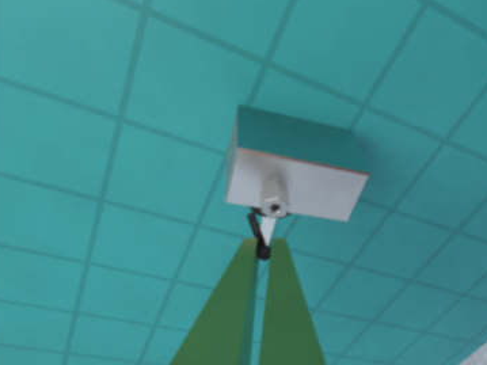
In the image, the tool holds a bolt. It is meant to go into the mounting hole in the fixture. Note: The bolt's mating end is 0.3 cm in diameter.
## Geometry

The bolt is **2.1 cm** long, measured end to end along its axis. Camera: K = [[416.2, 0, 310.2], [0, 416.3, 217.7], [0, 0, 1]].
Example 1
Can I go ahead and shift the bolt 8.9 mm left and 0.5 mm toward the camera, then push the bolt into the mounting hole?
No. That move goes the wrong way. Tilt the bolt's tail end 13 degrees left, pivoting on its tip. Move the bolt 8.9 mm right and 0.5 mm toward the camera. Then push it straight in.

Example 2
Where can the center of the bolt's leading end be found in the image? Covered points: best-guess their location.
(250,215)

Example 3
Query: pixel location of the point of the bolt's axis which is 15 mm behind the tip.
(261,243)

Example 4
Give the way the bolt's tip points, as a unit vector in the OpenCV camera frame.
[-0.34, -0.63, 0.70]

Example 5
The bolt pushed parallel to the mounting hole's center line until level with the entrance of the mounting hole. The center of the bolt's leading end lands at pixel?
(250,211)
